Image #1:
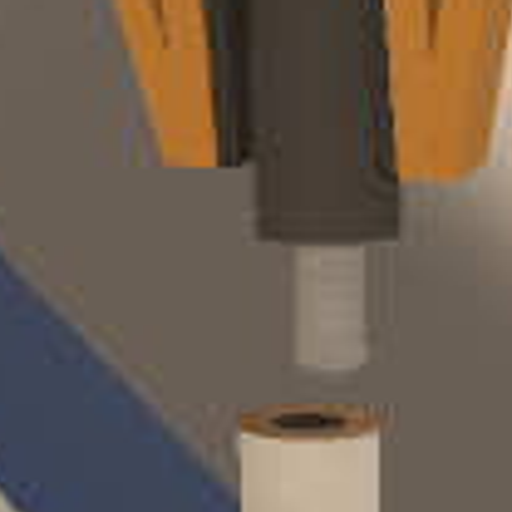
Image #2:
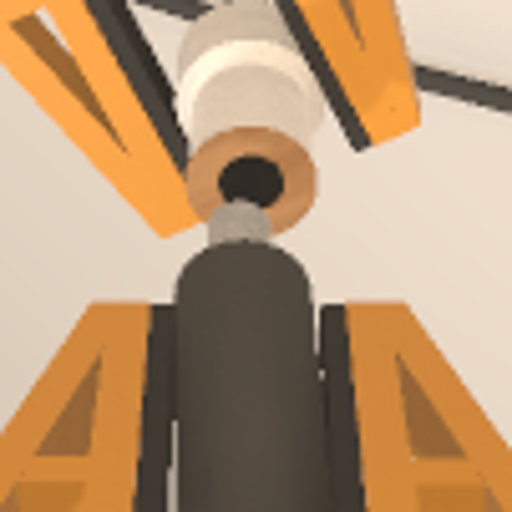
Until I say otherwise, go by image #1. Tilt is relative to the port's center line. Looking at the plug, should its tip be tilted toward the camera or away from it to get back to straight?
away
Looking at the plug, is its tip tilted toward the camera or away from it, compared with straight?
toward
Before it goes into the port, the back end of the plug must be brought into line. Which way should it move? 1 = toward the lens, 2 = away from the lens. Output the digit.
1
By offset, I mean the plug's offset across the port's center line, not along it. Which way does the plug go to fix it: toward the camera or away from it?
Toward the camera, 1.0 mm.
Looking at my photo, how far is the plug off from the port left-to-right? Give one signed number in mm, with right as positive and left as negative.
+1.8 mm
